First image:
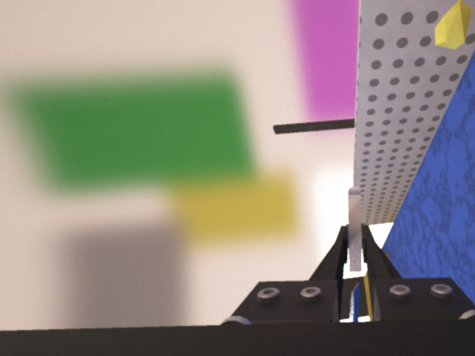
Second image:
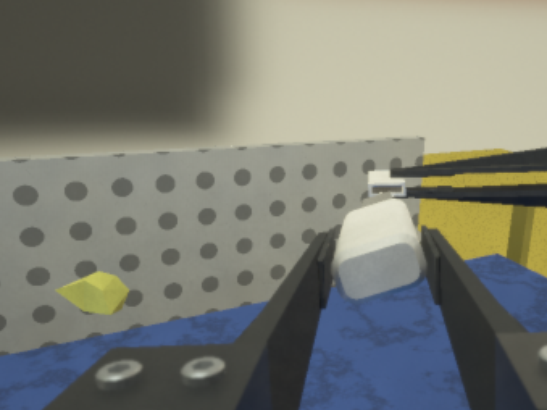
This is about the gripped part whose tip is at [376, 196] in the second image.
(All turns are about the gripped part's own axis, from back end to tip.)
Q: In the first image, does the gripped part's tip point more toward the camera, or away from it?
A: Toward
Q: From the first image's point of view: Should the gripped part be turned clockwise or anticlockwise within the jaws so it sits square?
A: Anticlockwise
